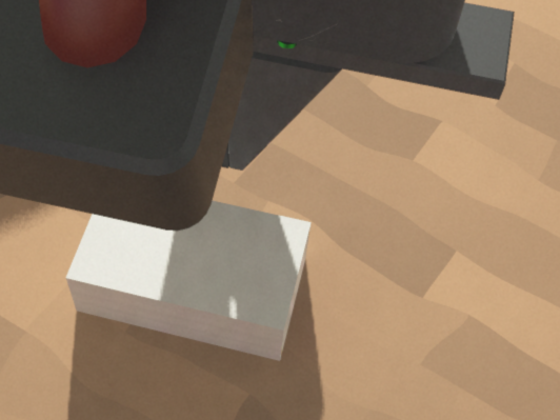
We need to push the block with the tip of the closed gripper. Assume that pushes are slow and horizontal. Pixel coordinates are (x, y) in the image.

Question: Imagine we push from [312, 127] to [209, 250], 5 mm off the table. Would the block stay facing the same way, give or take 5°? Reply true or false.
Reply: true
